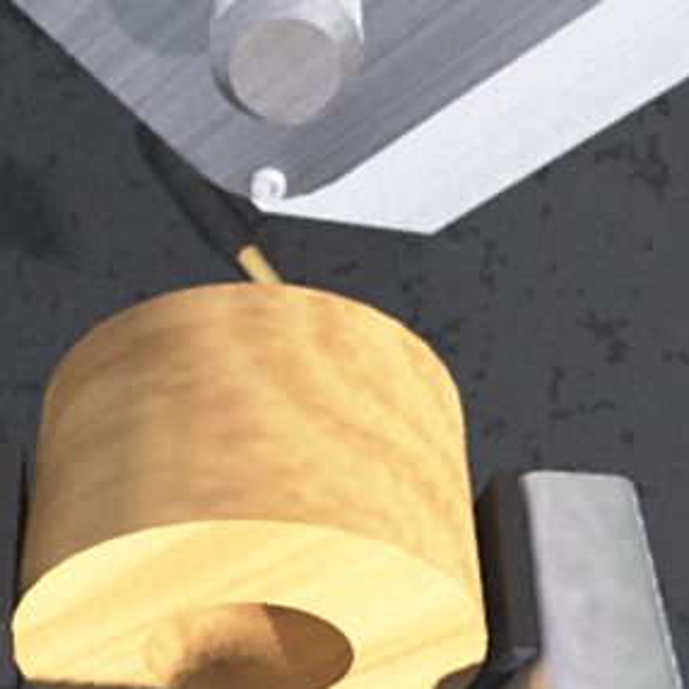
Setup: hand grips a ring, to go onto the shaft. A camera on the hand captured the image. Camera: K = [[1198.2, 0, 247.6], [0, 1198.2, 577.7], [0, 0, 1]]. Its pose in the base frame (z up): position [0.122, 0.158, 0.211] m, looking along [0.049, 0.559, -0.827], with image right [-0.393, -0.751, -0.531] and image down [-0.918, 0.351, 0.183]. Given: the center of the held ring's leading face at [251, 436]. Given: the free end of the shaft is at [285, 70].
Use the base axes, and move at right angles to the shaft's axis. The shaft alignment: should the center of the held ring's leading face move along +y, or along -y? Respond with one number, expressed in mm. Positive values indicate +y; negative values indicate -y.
-8.0
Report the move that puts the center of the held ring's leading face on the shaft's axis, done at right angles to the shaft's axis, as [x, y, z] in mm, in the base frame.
[3.1, -8.0, 4.0]
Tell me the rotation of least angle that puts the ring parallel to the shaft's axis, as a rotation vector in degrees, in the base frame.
[0, 0, 0]
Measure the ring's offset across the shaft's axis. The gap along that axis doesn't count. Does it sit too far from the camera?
Yes.
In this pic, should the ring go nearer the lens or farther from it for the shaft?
Nearer
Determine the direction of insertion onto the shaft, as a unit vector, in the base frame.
[0.79, 0.00, -0.61]
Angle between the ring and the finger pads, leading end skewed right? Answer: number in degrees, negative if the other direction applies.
1.7
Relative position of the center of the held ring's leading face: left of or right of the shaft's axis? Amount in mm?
Left, 2.8 mm
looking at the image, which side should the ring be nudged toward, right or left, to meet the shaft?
right
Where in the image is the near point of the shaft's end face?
[286, 17]
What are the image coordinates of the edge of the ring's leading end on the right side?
[459, 437]
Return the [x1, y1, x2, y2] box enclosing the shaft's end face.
[229, 17, 342, 119]
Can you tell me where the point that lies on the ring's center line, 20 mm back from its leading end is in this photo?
[248, 645]
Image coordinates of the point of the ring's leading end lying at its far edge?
[253, 553]
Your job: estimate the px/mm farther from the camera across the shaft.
9.7
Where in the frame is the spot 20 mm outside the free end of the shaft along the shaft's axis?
[286, 215]
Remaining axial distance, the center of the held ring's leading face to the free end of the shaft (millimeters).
36.5 mm
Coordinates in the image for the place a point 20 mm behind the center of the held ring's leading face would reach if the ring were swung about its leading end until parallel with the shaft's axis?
[248, 646]
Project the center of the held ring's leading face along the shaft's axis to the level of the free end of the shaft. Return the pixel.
[256, 152]
